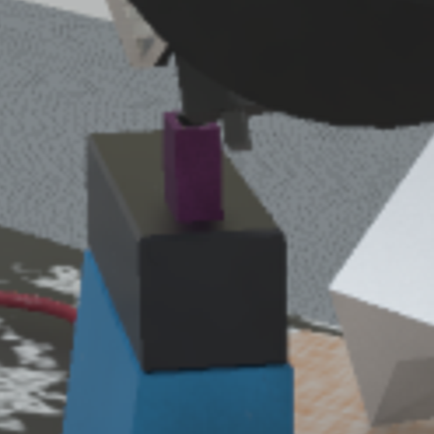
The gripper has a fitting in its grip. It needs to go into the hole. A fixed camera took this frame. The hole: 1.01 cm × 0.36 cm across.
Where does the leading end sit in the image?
(239, 148)
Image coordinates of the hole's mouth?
(191, 119)
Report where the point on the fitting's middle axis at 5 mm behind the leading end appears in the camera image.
(234, 115)
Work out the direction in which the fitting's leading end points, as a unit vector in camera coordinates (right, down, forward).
[0.13, 0.96, -0.24]
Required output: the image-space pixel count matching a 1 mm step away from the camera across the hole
1.4
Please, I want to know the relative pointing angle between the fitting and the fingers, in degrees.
87°
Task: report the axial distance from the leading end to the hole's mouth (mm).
3.0 mm
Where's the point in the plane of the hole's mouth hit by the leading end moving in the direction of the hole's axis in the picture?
(239, 168)
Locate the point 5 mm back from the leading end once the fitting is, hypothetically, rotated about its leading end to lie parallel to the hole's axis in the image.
(238, 115)
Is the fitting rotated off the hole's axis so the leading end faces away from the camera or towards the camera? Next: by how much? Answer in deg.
towards, 19°
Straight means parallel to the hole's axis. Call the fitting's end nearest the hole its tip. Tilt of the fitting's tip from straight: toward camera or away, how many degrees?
Toward, 19°
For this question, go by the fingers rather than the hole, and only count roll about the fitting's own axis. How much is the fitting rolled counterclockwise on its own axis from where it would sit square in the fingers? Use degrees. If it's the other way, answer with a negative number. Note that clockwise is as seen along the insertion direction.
-15
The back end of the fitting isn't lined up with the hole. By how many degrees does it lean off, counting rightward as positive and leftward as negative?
-7°
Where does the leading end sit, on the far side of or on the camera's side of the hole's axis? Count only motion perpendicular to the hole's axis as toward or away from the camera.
camera's side
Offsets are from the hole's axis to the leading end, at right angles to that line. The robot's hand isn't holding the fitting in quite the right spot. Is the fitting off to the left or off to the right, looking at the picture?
It's off to the right.
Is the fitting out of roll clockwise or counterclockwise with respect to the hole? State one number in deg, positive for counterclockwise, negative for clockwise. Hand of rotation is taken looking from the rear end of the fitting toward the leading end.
-15
